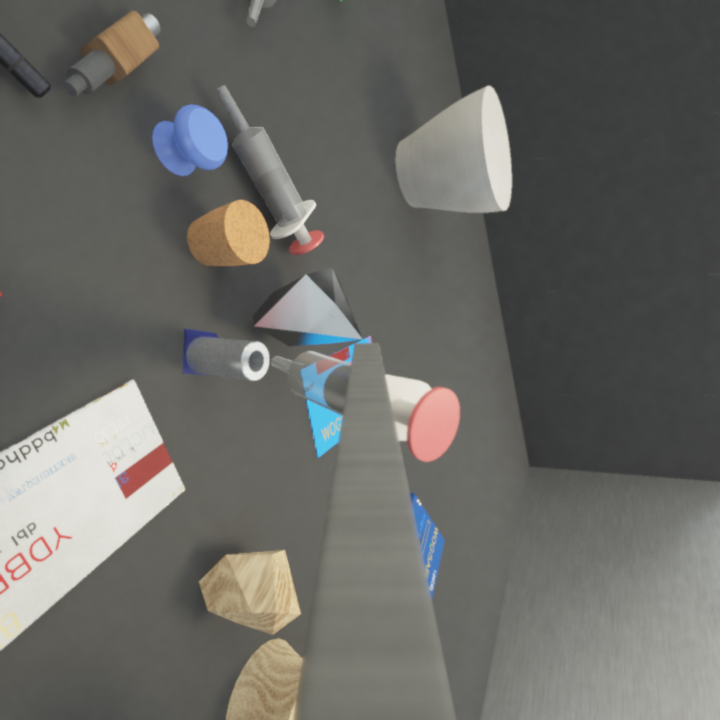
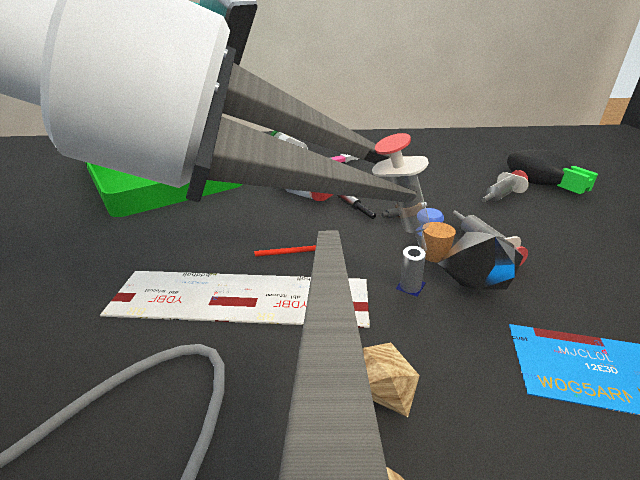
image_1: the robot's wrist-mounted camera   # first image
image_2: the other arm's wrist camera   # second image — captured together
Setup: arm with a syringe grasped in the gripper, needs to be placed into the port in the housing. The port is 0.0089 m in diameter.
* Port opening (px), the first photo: [256, 361]
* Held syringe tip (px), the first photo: [275, 361]
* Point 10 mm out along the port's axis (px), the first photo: [275, 363]
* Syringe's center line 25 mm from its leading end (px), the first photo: [312, 375]
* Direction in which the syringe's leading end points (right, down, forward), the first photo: [-0.66, -0.20, 0.73]
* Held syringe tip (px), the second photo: [423, 249]
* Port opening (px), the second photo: [414, 252]
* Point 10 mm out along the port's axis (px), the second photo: [415, 241]
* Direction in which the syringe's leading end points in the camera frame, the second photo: [0.37, 0.75, 0.55]
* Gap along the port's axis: 0.0048 m
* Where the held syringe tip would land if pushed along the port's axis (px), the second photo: [423, 254]
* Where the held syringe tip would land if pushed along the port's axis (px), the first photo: [266, 360]
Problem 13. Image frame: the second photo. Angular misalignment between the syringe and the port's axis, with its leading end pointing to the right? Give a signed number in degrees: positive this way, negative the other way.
17
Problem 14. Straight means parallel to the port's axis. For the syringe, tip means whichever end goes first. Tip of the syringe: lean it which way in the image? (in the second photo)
Left
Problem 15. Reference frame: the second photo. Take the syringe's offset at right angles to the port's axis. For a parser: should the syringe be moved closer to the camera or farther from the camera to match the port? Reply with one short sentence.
It should be moved farther from the camera.
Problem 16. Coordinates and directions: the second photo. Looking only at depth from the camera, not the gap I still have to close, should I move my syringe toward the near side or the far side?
Toward the far side.
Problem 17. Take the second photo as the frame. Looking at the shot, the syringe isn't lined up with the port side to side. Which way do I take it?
Left
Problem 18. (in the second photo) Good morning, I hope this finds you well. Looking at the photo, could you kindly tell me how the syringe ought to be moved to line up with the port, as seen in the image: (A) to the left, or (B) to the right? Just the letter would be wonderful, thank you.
A
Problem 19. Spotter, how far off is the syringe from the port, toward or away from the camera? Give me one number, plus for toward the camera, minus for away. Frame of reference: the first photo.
-6.0 mm
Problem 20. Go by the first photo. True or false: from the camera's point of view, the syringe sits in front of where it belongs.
False
